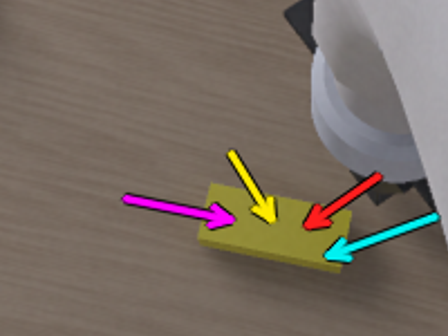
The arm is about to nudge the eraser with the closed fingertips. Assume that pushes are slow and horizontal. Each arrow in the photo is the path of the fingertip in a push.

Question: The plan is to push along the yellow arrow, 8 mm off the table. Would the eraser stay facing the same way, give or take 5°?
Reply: No
